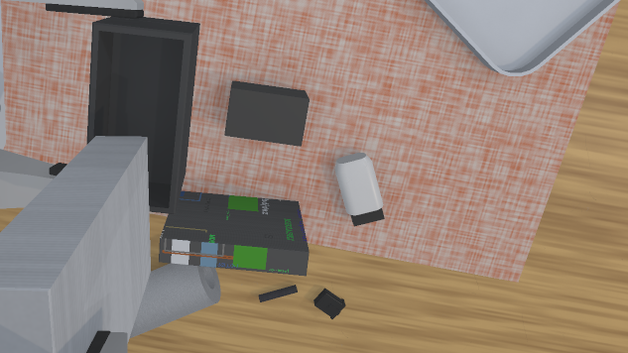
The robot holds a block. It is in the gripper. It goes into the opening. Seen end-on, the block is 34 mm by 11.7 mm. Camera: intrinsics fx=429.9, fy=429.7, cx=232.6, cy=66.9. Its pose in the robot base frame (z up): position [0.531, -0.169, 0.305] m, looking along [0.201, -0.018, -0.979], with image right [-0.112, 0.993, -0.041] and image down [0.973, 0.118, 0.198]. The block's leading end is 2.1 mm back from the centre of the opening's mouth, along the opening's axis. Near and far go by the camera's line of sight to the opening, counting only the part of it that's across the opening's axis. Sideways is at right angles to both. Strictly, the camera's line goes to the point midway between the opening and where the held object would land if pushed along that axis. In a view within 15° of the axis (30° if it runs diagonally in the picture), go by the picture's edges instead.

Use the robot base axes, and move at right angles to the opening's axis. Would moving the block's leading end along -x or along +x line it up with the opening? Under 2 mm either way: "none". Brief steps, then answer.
Move right ≈ -7.1 mm, along [0.40, 0.92, -0.03]
Move farther from the camera ≈ -18.4 mm, along [0.92, -0.40, 0.02]
x: -7.1 × 0.4 + -18.4 × 0.92 = -19.8 mm
Answer: -x
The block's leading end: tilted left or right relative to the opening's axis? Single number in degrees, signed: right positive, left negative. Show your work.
Leading end at (124, 205)
30 mm back along its center line: (76, 293)
If it were straight, that would be at (79, 297)
The difference has a component of 4.2 px left
At about 6.0 px/mm, that's 4.2 / 6.0 = 0.7 mm
Its rear end leans asin(0.7 / 30) = 1° that way, so its leading end points right
Answer: 1
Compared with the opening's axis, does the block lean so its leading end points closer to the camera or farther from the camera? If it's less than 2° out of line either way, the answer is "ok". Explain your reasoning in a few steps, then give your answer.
If it were straight, the block would be seen about 32° from end-on
It's seen about 31° from end-on
Its rear end leans 32 - 31 = 1° closer to the camera, so its leading end points farther from the camera
Answer: ok
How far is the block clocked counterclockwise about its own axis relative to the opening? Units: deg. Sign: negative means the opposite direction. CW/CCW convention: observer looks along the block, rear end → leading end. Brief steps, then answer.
Across its leading end, its midline runs from (99, 204) to (149, 205)
Matched to the opening, that would run from (99, 202) to (149, 207)
So it's rolled about 6° counterclockwise
Answer: 6
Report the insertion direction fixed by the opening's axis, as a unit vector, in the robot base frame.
[0.00, -0.04, -1.00]
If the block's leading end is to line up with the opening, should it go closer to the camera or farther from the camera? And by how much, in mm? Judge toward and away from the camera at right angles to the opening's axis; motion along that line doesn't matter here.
18.4 mm closer
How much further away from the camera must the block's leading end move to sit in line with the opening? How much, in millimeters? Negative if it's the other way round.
-18.4
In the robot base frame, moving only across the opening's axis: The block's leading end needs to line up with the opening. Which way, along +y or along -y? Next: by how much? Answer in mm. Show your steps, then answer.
Move right ≈ -7.1 mm, along [0.40, 0.92, -0.03]
Move farther from the camera ≈ -18.4 mm, along [0.92, -0.40, 0.02]
y: -7.1 × 0.92 + -18.4 × -0.4 = 0.8 mm
Answer: 0.8 mm +y
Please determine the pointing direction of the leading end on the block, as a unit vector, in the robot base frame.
[0.02, -0.02, -1.00]
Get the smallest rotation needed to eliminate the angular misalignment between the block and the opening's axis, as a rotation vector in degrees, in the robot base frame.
[-1, 1, 0]
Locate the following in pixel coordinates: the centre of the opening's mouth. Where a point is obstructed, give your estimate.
(135, 123)
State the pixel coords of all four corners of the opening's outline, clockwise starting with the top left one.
(98, 30), (184, 40), (168, 208), (90, 200)
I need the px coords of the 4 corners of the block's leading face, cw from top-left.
(96, 135), (147, 136), (151, 270), (102, 269)
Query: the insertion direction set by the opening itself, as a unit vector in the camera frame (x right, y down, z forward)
[0.00, -0.20, 0.98]
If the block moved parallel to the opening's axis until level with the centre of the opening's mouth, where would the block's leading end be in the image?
(126, 200)
